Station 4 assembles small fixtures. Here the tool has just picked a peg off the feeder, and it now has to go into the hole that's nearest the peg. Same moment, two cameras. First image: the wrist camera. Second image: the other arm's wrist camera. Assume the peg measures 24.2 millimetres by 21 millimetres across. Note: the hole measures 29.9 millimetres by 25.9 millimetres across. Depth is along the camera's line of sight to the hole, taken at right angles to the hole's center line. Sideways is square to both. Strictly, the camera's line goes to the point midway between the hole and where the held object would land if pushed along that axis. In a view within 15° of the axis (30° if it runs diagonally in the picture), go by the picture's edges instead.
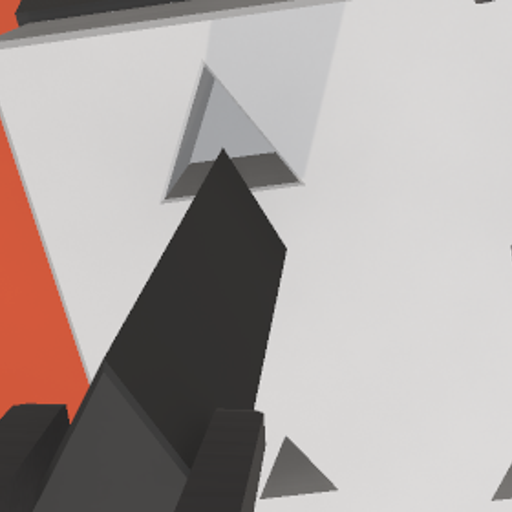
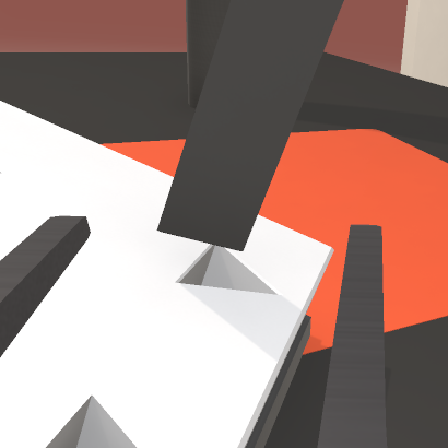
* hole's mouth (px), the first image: x=222, y=151
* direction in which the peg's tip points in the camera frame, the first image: [-0.05, -0.48, 0.88]

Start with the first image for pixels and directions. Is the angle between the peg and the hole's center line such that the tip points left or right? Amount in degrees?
left, 1 degree

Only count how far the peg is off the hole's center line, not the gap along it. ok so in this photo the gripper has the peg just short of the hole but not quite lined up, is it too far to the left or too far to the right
too far to the right

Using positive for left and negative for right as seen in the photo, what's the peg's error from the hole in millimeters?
-7.0 mm
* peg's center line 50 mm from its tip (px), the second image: x=257, y=73
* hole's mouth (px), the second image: x=226, y=270

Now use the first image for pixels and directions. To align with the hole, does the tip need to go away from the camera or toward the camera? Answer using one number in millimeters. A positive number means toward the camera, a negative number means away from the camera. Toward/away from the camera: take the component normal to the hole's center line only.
8.3

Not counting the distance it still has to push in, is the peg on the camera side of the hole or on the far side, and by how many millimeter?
On the far side, 8.3 mm.
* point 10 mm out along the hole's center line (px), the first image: x=215, y=163
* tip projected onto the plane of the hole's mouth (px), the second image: x=192, y=256

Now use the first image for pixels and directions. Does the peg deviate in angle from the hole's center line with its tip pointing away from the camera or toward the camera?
away

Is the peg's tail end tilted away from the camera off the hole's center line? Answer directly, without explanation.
no
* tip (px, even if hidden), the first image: x=227, y=214
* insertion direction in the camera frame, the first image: [-0.02, -0.51, 0.86]
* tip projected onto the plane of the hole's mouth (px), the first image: x=234, y=201
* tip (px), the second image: x=201, y=229
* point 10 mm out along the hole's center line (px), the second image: x=236, y=243

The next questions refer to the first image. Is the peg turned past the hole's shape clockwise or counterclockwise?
clockwise

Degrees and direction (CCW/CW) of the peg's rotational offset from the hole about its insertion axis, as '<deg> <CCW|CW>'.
9 CW

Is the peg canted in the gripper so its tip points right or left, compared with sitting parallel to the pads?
left

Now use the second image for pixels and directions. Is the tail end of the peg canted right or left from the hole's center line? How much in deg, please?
right, 1 degree

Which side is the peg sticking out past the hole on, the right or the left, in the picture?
left
